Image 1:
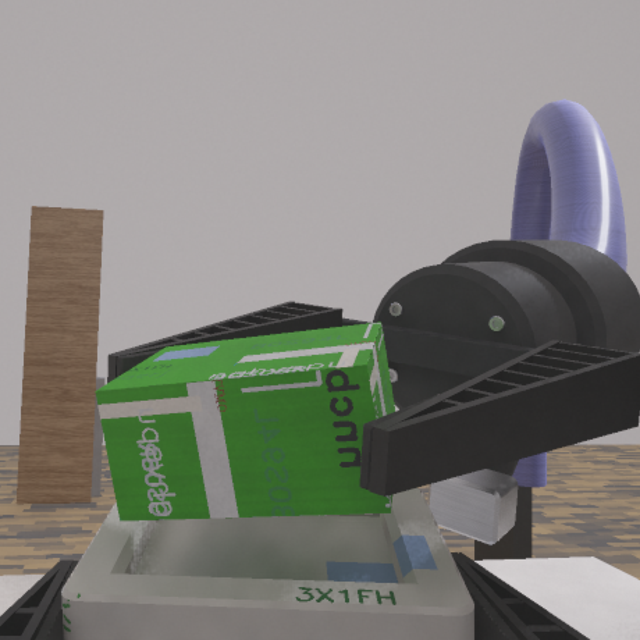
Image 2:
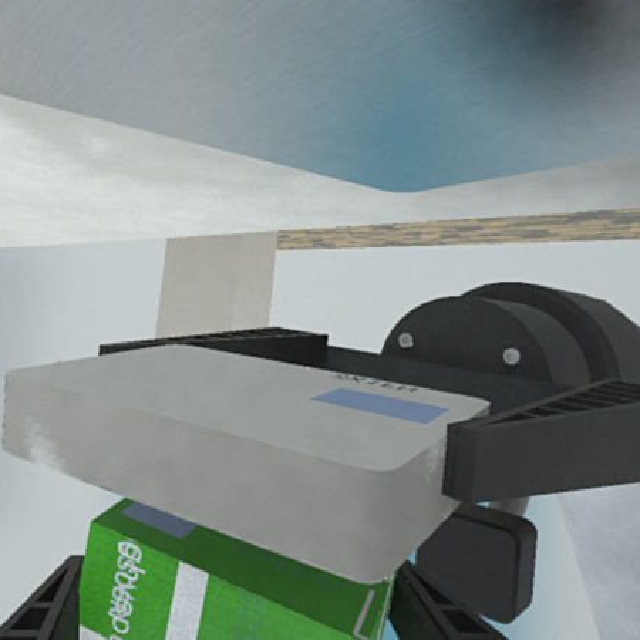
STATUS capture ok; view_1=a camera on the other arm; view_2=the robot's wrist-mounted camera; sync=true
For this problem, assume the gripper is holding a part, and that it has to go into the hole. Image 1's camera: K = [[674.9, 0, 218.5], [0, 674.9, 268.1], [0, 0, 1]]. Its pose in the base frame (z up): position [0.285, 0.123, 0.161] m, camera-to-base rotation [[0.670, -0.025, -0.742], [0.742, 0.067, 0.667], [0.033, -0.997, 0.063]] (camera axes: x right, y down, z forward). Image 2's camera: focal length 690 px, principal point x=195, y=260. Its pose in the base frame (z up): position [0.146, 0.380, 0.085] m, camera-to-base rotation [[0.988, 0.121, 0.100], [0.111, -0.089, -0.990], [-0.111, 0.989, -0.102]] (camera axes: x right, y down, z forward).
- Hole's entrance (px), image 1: x=264, y=526
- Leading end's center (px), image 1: x=269, y=476
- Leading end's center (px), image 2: x=254, y=532
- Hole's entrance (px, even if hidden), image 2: x=233, y=467
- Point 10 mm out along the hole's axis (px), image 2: x=230, y=517
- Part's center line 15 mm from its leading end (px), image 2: x=241, y=598
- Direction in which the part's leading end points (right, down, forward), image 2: [0.17, -0.98, -0.13]
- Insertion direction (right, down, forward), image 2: [0.06, -1.00, -0.04]
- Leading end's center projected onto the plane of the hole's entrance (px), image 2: x=259, y=460
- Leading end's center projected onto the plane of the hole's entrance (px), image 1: x=270, y=541
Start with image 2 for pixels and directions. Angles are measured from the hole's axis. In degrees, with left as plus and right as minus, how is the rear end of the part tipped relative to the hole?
+7°
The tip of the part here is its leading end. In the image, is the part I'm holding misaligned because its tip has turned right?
Yes
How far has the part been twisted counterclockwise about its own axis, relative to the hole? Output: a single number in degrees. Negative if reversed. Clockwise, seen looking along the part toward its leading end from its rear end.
-11
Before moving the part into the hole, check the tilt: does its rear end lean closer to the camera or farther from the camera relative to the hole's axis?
Farther
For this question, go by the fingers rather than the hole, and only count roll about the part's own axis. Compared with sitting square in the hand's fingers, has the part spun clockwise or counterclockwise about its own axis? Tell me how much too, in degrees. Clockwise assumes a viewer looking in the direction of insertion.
25° counterclockwise
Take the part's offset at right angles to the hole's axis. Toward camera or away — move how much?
5.6 mm toward the camera.
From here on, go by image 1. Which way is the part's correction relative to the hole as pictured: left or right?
Left
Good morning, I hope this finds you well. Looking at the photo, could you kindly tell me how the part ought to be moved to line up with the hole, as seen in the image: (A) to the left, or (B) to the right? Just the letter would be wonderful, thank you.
A
